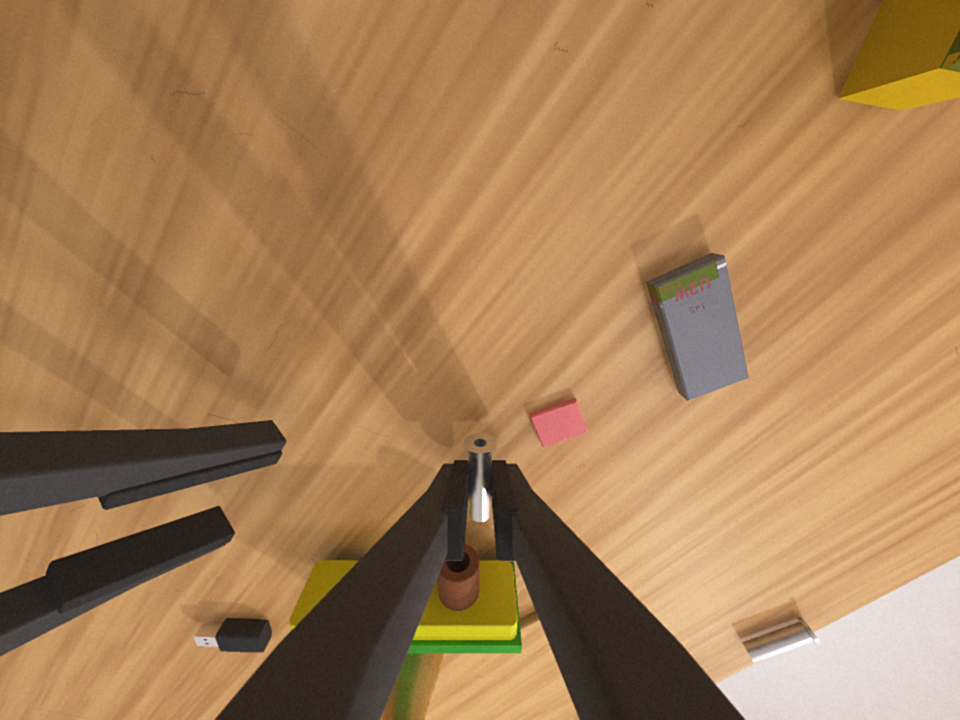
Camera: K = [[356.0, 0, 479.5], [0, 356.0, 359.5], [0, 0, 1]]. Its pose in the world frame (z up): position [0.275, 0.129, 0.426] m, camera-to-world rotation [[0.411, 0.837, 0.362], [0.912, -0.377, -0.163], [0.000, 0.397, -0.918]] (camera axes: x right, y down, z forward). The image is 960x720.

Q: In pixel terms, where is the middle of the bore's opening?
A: (458, 561)
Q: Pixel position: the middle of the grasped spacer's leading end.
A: (479, 512)
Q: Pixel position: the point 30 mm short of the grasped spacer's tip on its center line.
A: (480, 449)
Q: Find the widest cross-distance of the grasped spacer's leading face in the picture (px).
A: 22 px
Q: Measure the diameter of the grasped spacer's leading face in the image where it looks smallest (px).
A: 17 px
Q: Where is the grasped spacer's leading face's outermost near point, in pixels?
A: (480, 521)
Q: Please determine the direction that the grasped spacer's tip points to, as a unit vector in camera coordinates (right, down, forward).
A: [0.00, 0.92, 0.40]
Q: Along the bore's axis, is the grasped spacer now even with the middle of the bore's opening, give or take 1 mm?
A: no
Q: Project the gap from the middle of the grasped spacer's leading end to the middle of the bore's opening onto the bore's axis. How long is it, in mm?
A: 22.6 mm
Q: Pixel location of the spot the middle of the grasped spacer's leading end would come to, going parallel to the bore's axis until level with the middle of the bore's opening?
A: (479, 553)
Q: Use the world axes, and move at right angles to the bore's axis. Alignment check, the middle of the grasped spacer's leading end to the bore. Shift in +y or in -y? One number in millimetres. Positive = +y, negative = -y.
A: -8.0
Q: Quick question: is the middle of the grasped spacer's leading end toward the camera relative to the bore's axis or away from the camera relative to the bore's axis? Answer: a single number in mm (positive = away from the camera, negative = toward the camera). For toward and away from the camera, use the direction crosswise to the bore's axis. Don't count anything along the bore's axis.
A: 2.8
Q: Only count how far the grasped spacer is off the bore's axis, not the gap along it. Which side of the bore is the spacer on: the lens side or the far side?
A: the far side
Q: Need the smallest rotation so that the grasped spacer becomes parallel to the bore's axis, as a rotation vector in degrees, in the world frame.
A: [0, 0, 0]
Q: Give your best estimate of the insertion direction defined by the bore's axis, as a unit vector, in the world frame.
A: [0.91, -0.41, 0.00]
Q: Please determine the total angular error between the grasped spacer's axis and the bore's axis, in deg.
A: 0 deg
